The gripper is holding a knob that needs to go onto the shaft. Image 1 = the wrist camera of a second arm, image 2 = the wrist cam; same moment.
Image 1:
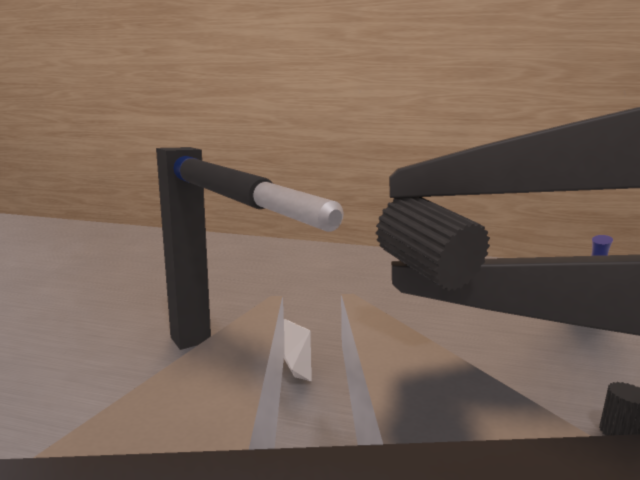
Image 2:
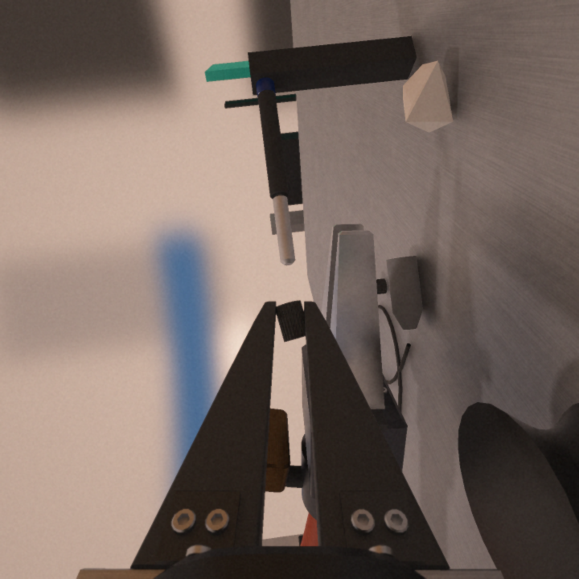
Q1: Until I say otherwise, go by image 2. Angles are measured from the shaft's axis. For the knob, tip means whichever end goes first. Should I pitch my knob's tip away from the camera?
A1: Yes.

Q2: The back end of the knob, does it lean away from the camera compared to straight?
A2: Yes

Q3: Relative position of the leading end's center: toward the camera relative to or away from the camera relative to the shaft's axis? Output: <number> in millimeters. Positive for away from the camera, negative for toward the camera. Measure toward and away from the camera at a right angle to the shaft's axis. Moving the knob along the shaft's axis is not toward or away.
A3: -2
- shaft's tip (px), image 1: (335, 217)
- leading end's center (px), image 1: (401, 223)
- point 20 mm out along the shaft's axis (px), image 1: (388, 235)
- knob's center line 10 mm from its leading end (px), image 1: (433, 240)
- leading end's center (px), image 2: (287, 304)
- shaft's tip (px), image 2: (288, 264)
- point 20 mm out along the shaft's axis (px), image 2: (293, 300)
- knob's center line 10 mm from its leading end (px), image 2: (292, 322)
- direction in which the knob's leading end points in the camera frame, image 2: [-0.27, -0.95, 0.16]
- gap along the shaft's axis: 22 mm
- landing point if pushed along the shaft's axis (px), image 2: (282, 263)
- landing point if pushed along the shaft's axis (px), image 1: (340, 205)

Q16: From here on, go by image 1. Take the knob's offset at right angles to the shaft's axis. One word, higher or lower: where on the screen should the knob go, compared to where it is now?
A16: lower

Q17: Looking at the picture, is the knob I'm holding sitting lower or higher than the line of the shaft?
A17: higher
